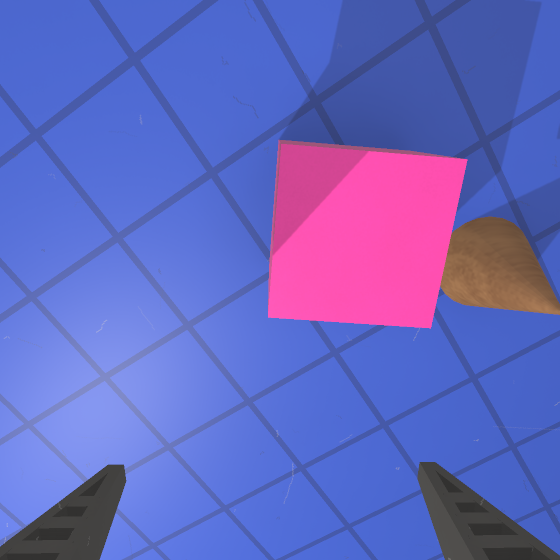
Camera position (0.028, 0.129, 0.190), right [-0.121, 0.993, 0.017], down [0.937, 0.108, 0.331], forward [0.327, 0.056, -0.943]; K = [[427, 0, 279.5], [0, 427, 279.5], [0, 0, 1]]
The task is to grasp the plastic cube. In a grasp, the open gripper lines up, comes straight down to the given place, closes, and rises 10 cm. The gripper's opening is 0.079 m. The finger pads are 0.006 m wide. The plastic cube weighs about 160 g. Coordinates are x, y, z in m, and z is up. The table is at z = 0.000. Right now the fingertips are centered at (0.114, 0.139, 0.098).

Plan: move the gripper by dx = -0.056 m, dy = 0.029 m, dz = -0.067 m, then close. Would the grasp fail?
No.
